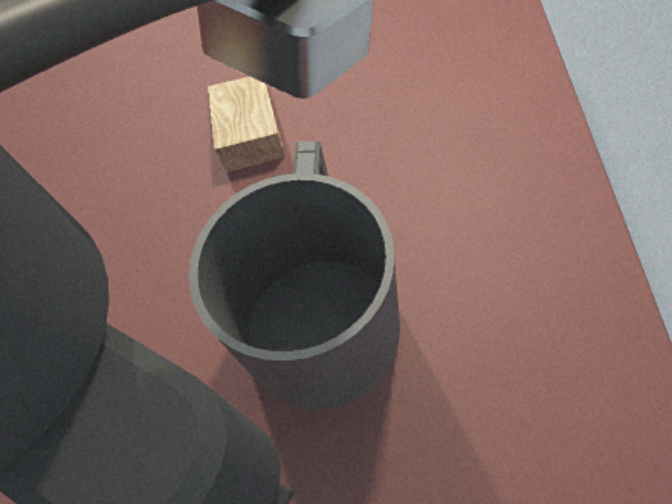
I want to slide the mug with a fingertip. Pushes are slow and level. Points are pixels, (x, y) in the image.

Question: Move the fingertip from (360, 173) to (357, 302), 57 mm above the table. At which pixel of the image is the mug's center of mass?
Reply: (312, 292)

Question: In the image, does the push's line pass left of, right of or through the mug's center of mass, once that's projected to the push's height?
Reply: Right of it

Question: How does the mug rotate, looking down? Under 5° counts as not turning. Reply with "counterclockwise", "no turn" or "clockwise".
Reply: clockwise
